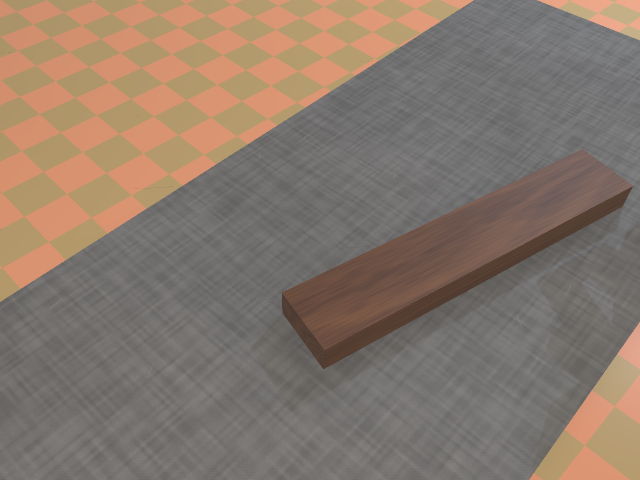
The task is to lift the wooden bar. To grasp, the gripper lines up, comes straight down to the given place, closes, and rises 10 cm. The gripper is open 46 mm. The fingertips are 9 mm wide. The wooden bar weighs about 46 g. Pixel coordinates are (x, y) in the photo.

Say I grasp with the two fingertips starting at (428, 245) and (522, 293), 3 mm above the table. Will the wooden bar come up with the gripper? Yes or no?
No
